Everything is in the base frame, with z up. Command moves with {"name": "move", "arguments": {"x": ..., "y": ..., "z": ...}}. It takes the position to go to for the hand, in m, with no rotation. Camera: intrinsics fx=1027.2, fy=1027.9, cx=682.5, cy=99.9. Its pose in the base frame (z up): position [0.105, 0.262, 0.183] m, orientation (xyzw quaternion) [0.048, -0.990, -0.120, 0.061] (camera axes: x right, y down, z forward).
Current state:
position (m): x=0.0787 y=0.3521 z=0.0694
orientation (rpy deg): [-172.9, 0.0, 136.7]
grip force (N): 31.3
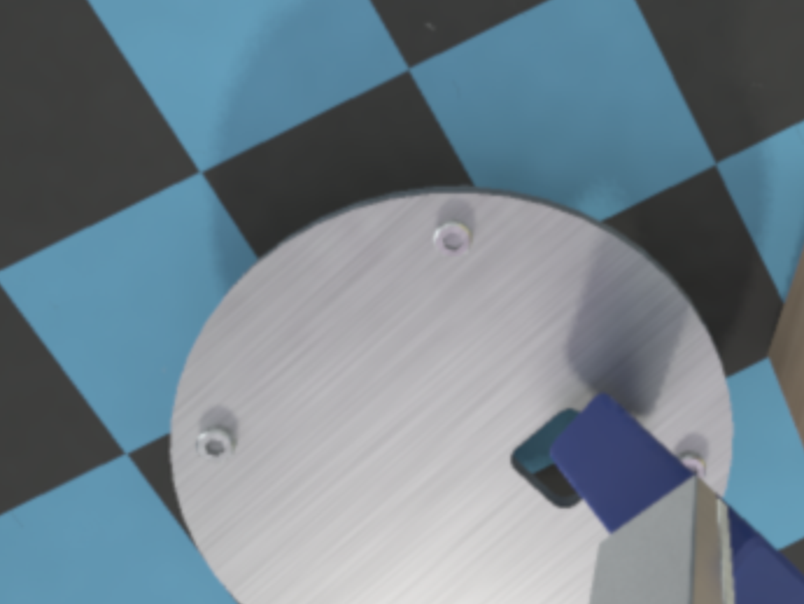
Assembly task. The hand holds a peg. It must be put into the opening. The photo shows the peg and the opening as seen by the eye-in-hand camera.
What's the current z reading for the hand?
0.0694
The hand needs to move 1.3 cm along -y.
{"name": "move", "arguments": {"x": 0.0787, "y": 0.3391, "z": 0.0694}}
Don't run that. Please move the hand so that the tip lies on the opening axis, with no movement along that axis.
{"name": "move", "arguments": {"x": 0.0838, "y": 0.3579, "z": 0.0694}}
